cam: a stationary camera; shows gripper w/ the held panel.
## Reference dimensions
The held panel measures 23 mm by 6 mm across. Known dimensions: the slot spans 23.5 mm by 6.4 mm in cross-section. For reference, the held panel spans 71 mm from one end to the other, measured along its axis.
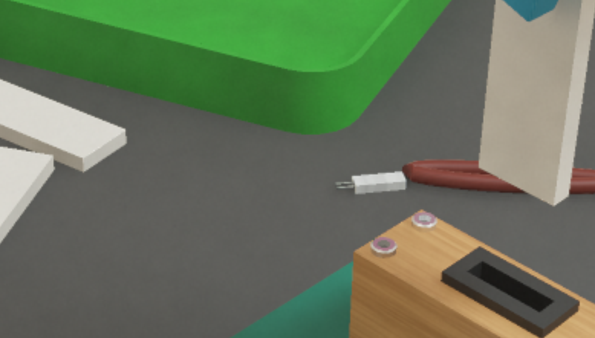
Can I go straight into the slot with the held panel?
Yes. It's lined up and straight, so push it straight in.

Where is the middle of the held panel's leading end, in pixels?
(522, 182)

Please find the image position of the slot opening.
(510, 286)

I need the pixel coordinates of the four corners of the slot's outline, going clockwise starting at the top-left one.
(466, 271), (482, 260), (554, 301), (539, 312)

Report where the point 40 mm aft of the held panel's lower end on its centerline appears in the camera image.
(540, 37)

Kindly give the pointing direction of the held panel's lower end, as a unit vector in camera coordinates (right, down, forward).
[-0.09, 0.83, 0.55]

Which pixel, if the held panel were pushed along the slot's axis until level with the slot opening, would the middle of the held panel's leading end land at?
(509, 286)
